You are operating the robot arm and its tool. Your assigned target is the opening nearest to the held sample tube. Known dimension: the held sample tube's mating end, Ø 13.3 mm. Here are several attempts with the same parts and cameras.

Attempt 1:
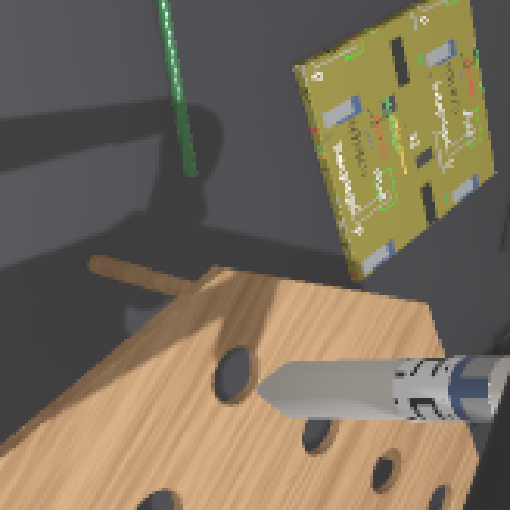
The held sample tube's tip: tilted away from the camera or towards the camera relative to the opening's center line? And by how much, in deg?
Away, 13°

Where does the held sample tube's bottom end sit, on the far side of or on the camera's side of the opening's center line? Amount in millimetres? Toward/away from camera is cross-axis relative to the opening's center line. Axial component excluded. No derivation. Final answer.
Camera's side, 6.1 mm

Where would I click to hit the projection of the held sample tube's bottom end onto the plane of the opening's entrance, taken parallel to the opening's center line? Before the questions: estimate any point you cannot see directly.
(219, 375)

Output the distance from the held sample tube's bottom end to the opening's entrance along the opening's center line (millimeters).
14.1 mm

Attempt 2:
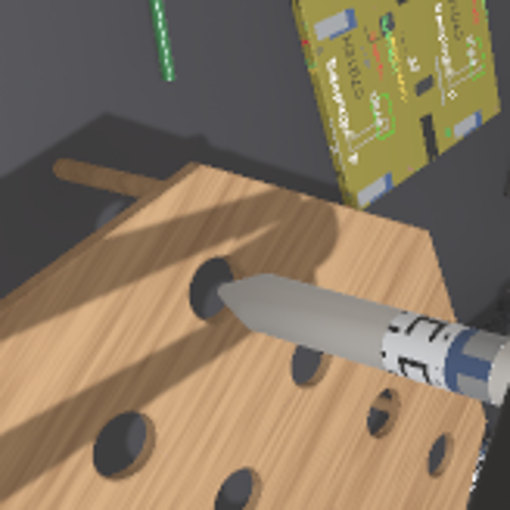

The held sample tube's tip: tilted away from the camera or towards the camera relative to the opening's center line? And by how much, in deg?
0°

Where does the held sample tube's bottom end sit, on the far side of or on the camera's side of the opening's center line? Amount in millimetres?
0.0 mm

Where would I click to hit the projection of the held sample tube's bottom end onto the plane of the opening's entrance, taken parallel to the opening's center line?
(218, 289)

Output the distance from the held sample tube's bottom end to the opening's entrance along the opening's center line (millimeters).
1.6 mm

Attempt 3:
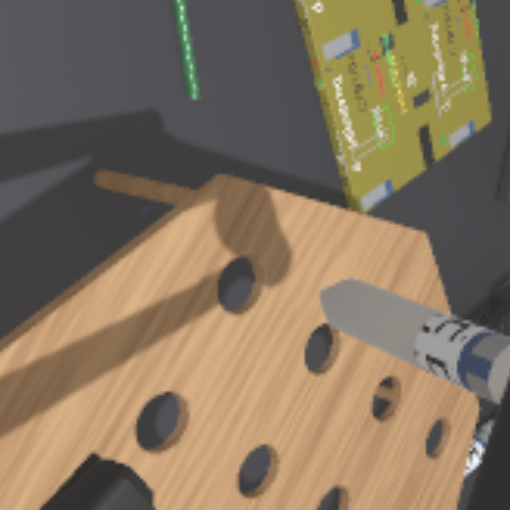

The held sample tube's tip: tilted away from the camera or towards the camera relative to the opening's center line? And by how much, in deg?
Away, 19°

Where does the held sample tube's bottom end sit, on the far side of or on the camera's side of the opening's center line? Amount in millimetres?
Far side, 4.5 mm

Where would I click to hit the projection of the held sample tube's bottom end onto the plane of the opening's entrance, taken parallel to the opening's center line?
(258, 277)

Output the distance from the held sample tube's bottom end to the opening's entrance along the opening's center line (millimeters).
22.7 mm

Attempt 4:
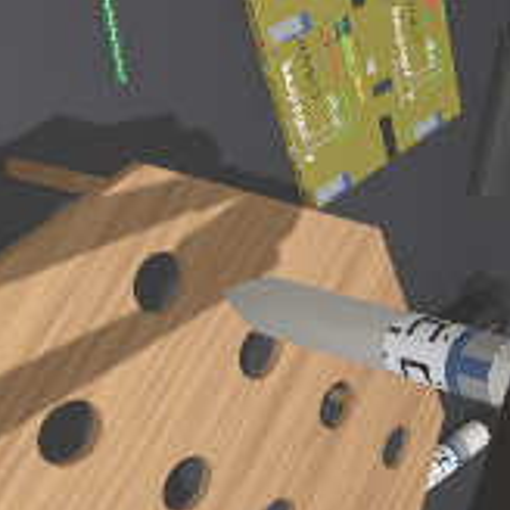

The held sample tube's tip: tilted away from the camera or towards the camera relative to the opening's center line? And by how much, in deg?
Away, 1°

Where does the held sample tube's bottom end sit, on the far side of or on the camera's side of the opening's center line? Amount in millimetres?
Far side, 0.5 mm

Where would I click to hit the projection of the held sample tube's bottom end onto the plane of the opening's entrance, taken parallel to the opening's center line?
(168, 276)

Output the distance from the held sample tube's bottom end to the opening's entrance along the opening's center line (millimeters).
20.5 mm

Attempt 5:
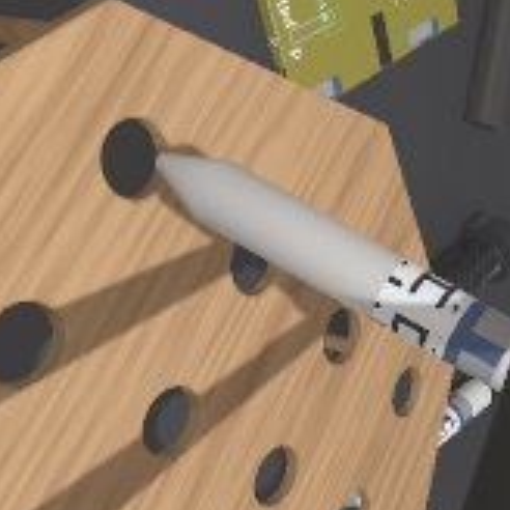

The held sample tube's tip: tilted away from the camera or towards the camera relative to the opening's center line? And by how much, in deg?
Towards, 17°

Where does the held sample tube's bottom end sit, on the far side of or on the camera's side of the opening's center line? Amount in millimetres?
Far side, 4.4 mm

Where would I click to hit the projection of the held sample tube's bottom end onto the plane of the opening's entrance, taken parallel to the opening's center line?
(157, 159)

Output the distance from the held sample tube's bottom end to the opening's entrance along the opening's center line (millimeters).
0.9 mm
